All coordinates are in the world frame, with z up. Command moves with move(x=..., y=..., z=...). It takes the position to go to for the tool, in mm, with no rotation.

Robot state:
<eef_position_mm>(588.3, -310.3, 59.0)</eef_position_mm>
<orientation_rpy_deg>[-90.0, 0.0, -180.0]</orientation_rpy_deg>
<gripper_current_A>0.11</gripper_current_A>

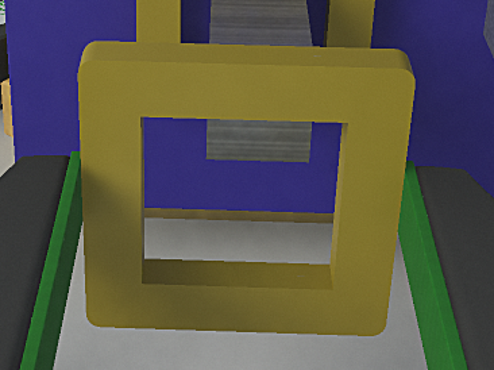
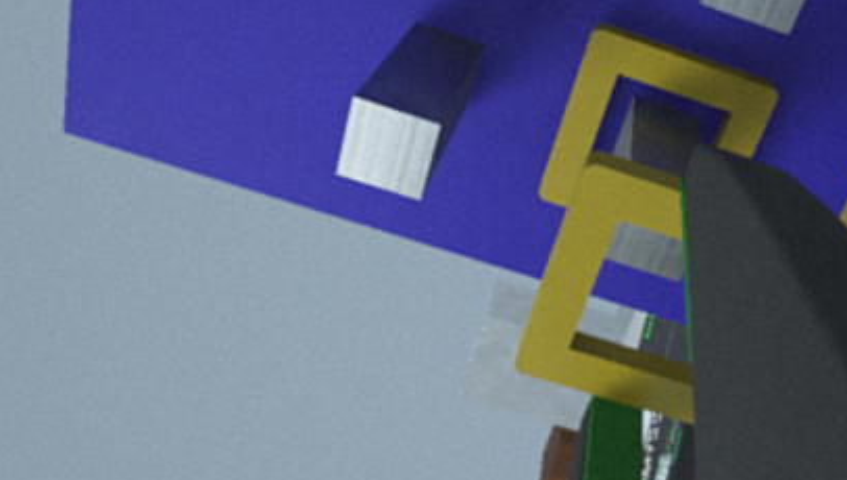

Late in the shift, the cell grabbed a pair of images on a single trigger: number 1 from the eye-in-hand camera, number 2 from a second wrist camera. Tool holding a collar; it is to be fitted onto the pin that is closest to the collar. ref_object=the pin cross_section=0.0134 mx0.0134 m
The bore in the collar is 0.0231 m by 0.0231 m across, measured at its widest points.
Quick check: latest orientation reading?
[-90.0, 0.0, -180.0]
